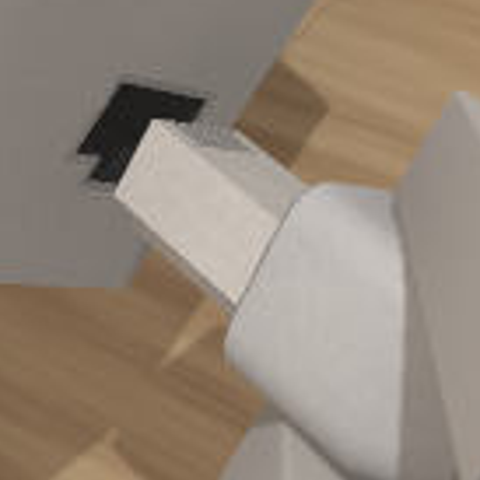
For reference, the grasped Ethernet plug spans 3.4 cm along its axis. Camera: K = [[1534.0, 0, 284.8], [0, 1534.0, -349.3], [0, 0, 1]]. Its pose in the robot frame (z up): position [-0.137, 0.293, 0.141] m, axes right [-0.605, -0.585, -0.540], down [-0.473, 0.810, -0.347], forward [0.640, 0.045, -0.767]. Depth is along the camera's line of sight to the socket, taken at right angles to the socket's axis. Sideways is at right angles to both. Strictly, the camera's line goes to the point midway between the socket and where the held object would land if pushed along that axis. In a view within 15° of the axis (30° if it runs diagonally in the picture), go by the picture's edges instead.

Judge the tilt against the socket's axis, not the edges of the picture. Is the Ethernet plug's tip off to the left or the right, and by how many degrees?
The left, 6°
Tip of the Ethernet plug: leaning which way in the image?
Left
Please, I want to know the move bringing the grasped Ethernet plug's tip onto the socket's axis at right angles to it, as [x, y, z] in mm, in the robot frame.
[0.0, 0.0, 0.0]
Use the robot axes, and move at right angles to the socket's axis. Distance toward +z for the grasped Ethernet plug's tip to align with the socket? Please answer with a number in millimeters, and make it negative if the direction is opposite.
0.0
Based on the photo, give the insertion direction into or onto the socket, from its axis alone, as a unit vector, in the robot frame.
[1.00, 0.06, 0.00]
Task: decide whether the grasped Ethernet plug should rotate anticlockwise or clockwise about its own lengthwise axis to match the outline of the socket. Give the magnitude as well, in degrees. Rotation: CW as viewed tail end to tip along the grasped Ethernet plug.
Clockwise, 1°
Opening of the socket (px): (143,125)
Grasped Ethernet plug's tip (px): (176,160)
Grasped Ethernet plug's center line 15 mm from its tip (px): (307,269)
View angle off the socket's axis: 57°
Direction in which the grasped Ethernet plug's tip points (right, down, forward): [-0.69, -0.33, 0.64]
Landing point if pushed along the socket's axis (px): (143,125)
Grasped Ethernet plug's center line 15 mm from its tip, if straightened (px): (296,289)
